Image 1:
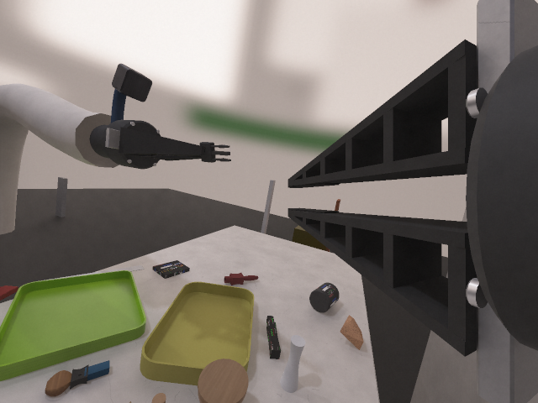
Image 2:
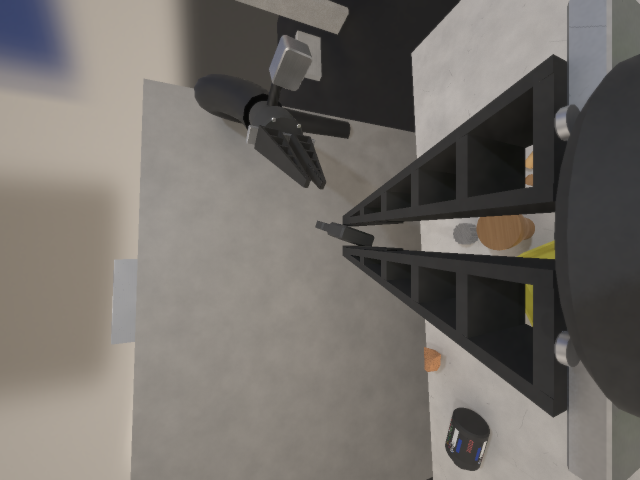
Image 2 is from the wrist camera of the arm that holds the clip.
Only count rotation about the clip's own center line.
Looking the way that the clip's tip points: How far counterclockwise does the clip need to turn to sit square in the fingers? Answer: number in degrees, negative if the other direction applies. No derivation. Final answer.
16
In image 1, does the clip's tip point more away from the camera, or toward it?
toward
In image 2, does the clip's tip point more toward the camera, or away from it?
away
